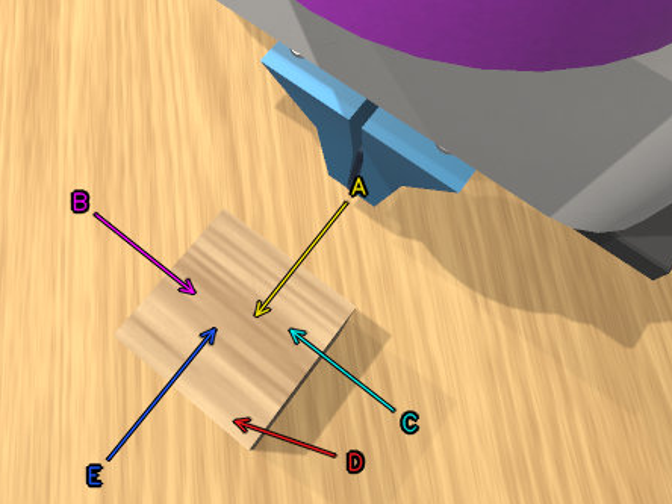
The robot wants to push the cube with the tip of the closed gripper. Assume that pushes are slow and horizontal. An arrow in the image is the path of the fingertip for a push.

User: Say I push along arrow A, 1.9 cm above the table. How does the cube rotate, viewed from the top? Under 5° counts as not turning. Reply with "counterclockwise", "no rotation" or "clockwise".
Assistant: no rotation
